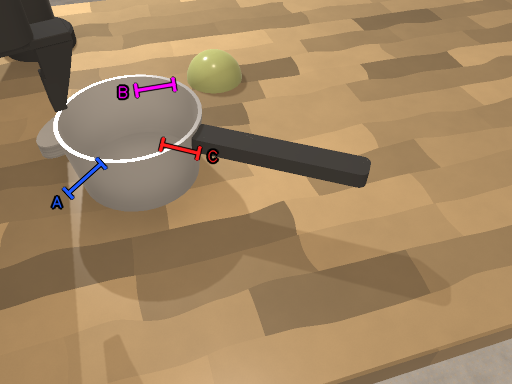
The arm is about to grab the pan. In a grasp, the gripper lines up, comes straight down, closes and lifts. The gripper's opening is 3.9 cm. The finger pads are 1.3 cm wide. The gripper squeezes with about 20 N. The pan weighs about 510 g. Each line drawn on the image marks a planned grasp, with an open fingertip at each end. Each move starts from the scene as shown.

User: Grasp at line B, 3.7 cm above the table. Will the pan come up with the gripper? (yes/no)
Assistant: no

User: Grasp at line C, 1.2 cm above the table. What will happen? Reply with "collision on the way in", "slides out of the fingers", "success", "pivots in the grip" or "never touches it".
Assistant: collision on the way in
